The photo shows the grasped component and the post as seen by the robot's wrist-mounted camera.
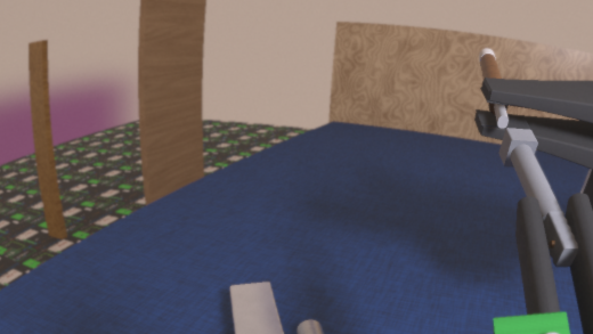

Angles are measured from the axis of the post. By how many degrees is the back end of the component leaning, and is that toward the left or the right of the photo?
7.0°, toward the right.

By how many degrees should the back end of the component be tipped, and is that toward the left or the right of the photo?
7.0°, toward the left.

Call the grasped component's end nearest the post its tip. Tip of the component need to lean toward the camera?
No

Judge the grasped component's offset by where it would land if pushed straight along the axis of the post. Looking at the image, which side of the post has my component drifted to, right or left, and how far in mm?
Right, 2.7 mm

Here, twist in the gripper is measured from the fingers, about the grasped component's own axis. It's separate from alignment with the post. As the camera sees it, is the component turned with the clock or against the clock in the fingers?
with

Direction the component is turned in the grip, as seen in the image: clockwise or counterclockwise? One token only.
clockwise

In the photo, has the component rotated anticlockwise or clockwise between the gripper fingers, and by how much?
It has rotated 14.8° clockwise between the fingers.
